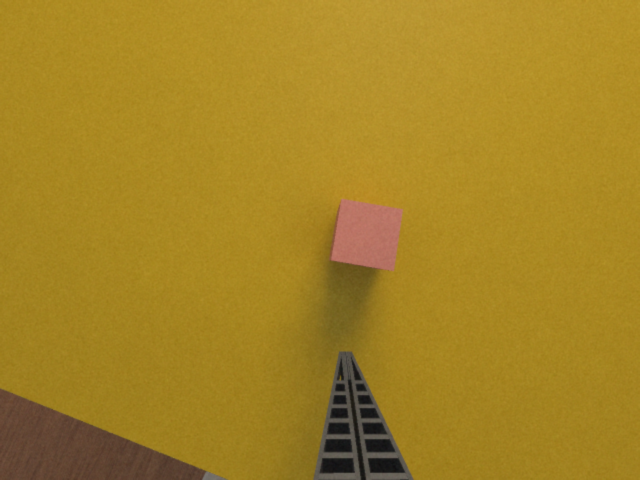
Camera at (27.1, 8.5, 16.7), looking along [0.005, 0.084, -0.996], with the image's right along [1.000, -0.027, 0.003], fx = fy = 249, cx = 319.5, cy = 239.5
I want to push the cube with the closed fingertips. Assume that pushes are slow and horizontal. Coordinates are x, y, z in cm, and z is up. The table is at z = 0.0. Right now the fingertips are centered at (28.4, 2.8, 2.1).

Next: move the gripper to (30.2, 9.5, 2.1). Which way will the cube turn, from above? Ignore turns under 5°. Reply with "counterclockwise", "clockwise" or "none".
counterclockwise

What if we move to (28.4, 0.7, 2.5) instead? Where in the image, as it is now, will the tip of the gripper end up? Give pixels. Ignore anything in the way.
(347, 404)

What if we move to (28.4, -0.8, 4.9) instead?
(354, 471)

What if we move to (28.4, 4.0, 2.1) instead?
(344, 338)
